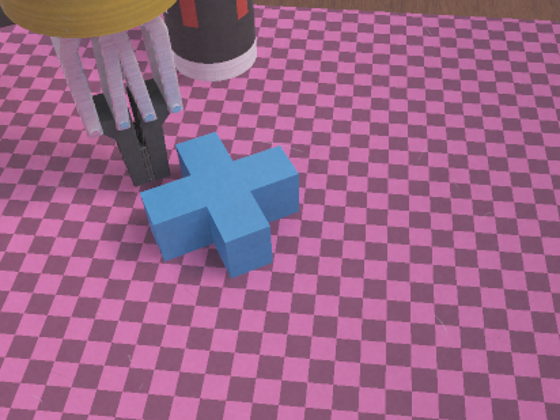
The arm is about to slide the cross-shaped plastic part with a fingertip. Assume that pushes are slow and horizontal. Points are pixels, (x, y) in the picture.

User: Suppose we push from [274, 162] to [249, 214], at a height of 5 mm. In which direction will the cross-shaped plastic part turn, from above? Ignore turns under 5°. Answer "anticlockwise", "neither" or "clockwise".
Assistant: clockwise
